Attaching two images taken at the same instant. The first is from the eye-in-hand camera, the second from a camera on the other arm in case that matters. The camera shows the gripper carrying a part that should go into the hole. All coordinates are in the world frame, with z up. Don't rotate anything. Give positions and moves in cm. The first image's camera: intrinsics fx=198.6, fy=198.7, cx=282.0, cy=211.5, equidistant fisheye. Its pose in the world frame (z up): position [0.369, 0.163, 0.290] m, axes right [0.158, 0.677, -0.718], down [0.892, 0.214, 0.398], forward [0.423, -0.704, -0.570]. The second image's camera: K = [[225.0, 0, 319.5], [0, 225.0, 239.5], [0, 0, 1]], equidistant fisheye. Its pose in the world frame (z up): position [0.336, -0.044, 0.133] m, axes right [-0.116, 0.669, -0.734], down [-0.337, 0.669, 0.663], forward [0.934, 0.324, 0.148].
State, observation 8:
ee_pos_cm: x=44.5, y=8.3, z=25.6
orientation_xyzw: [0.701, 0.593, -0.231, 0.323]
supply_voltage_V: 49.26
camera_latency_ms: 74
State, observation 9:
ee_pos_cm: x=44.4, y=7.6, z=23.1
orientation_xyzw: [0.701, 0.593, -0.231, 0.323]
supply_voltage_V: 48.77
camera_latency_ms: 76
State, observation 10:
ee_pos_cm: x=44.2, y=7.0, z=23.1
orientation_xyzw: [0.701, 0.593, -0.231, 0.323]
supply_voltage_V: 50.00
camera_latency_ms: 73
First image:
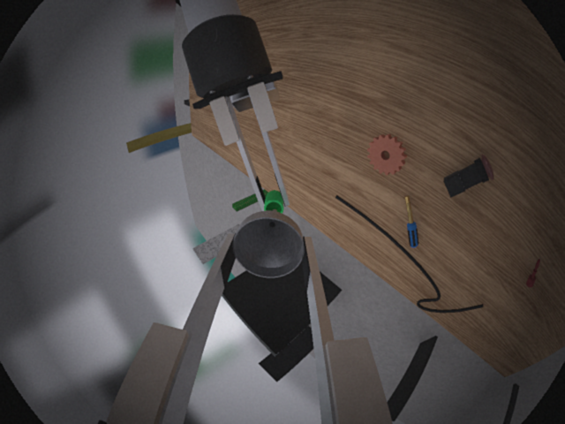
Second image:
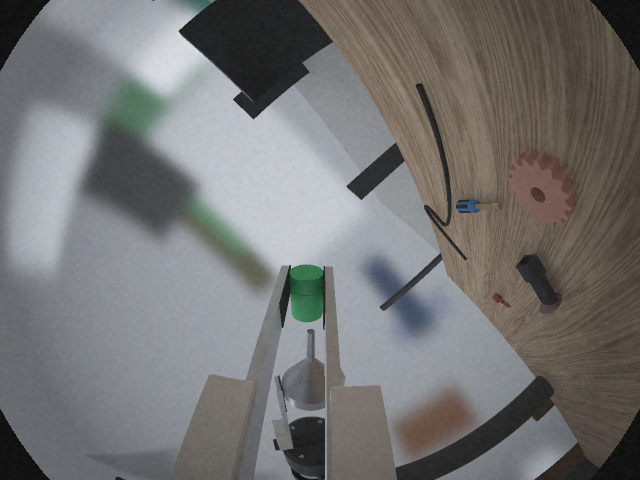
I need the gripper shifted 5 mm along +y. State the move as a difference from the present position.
x=0.0, y=0.5, z=0.0

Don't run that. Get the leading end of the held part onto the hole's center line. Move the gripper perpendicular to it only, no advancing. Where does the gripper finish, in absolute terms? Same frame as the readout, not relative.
x=44.5, y=6.9, z=23.2
